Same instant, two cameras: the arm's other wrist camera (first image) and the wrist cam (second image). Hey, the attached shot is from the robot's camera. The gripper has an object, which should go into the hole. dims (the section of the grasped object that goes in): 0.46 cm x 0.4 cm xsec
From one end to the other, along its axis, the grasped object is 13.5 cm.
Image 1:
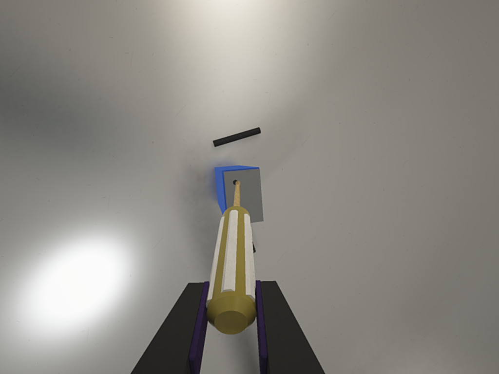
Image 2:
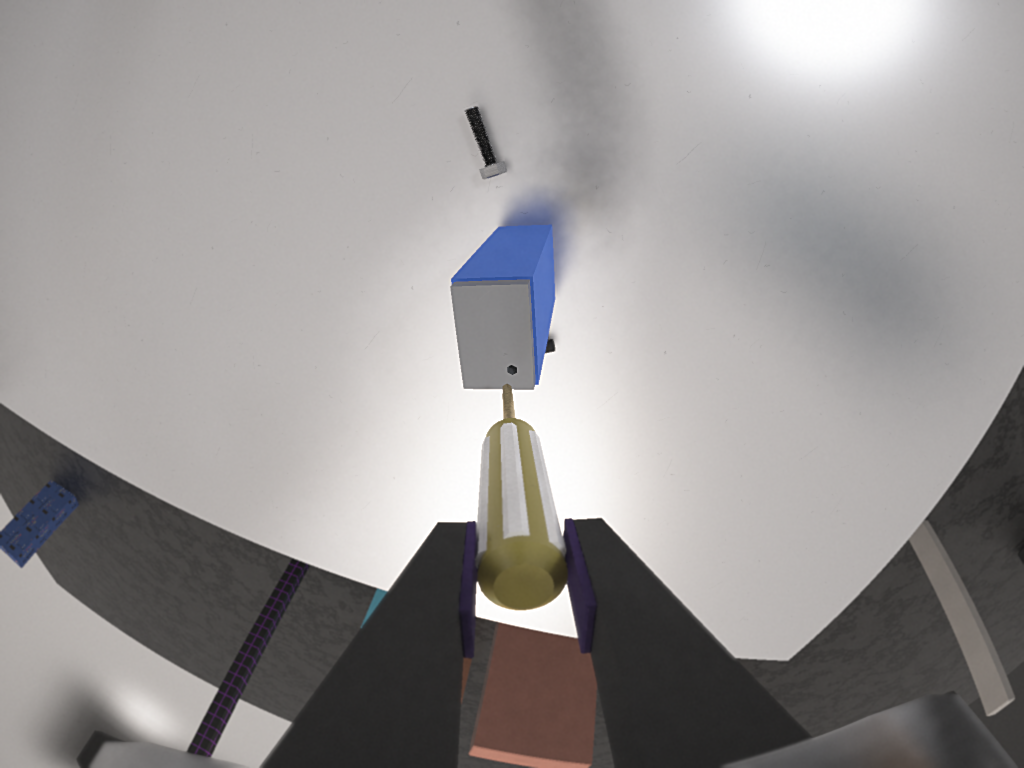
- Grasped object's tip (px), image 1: (238, 182)
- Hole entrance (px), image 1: (235, 182)
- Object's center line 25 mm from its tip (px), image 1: (237, 193)
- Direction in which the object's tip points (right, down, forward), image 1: [-0.03, -0.35, 0.94]
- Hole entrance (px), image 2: (512, 369)
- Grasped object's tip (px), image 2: (506, 388)
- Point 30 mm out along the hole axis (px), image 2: (501, 403)
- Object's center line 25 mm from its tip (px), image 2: (508, 405)
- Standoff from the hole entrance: 15.6 mm
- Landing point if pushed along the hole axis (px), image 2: (512, 371)
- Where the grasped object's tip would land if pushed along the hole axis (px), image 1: (235, 181)
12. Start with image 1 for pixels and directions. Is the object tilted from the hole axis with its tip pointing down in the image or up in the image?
Up
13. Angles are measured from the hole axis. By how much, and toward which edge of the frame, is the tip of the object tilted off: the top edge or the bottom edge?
15° toward the top edge
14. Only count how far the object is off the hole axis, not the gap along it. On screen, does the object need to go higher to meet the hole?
No
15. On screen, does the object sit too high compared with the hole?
Yes
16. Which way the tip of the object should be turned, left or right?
It should be turned to the left.
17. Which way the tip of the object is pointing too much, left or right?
It points too much to the right.
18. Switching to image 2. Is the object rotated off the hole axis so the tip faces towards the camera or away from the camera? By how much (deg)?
Away, 17°
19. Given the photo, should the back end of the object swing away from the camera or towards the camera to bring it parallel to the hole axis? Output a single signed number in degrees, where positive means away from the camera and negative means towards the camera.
17
